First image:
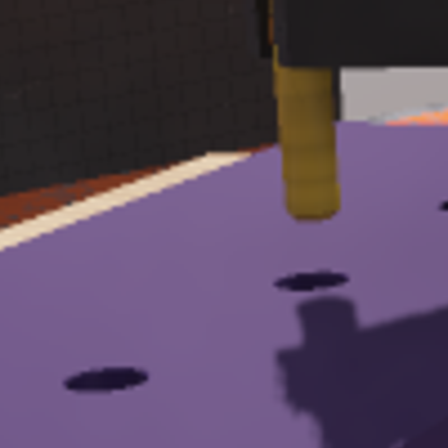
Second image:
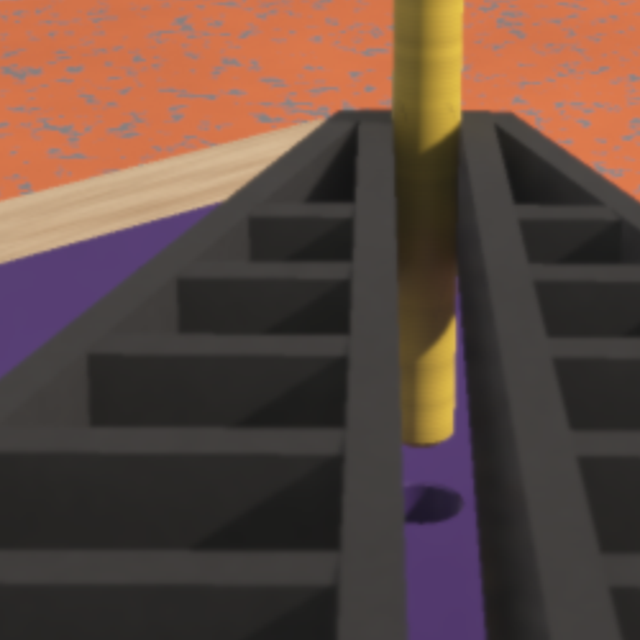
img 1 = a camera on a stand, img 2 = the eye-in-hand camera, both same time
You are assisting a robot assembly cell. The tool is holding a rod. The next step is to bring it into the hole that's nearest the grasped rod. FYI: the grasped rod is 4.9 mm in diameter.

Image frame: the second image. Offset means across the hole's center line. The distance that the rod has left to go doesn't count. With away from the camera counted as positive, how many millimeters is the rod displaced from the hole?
-1 mm

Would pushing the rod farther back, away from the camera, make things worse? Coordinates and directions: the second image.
No

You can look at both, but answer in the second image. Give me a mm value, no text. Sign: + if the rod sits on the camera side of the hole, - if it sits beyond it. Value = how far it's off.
1
